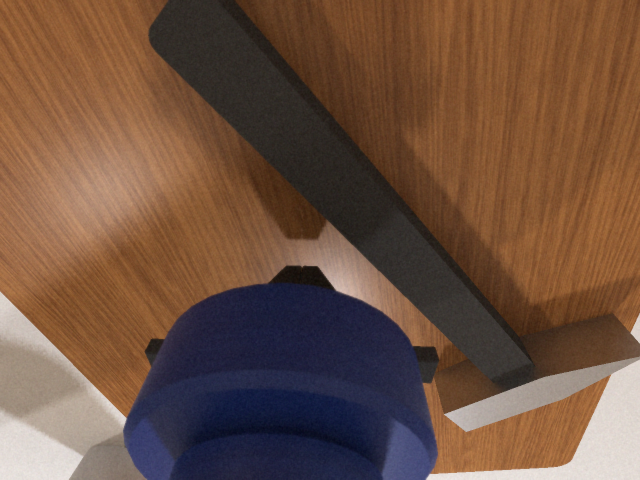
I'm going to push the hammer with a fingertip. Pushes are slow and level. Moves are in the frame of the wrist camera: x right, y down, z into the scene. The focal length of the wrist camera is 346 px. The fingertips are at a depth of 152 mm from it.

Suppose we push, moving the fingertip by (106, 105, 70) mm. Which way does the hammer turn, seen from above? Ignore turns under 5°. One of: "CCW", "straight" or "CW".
CCW
